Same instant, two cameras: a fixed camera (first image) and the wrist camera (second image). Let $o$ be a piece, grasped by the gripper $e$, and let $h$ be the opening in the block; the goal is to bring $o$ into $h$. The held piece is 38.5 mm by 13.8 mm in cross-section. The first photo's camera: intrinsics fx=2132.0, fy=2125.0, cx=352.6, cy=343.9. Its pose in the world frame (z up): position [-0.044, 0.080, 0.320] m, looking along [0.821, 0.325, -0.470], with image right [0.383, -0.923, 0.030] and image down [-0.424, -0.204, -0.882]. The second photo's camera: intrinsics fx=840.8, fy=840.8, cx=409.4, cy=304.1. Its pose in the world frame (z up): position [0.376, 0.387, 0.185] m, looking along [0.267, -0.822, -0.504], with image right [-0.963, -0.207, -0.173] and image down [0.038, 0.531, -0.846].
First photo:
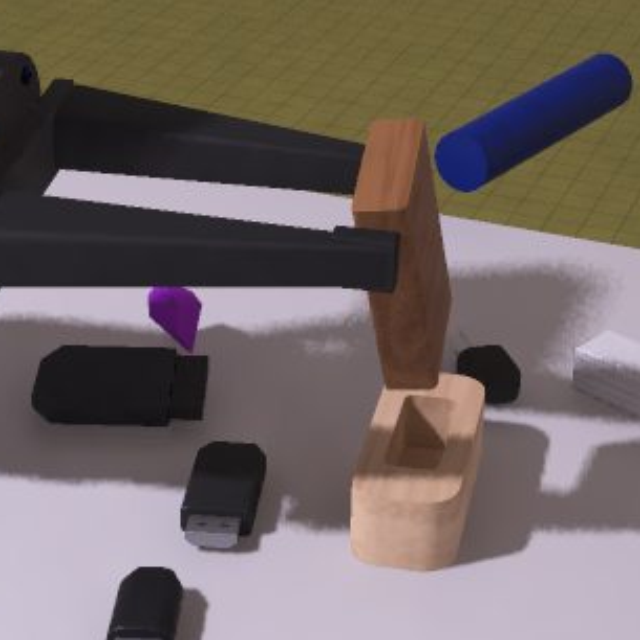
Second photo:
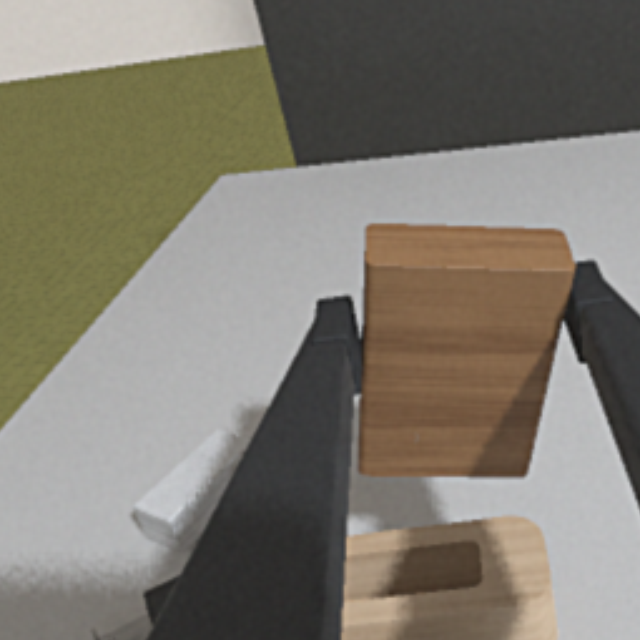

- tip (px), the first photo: (419, 341)
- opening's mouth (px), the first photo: (421, 431)
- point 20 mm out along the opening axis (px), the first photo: (424, 368)
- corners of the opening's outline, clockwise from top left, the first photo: (405, 393), (458, 399), (438, 471), (382, 464)
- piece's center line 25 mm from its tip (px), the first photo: (406, 267)
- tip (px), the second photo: (442, 453)
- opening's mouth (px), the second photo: (402, 571)
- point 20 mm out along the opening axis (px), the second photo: (388, 514)
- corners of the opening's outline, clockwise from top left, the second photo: (328, 557), (479, 539), (483, 586), (322, 605)
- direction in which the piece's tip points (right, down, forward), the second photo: [-0.06, 0.78, 0.62]
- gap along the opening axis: 36 mm
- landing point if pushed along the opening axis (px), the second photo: (464, 563)
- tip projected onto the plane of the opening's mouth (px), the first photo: (413, 459)

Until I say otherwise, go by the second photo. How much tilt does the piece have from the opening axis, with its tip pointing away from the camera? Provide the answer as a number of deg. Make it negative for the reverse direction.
10

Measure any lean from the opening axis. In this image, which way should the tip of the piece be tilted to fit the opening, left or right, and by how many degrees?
Right, 12 degrees

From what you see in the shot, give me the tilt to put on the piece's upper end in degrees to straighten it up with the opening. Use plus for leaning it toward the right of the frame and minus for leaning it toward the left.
-12°

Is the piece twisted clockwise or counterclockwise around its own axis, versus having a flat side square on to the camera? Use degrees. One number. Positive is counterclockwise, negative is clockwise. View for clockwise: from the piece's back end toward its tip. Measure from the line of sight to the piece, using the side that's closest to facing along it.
9

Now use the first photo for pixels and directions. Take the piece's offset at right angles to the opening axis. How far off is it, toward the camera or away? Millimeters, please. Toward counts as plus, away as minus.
+16 mm
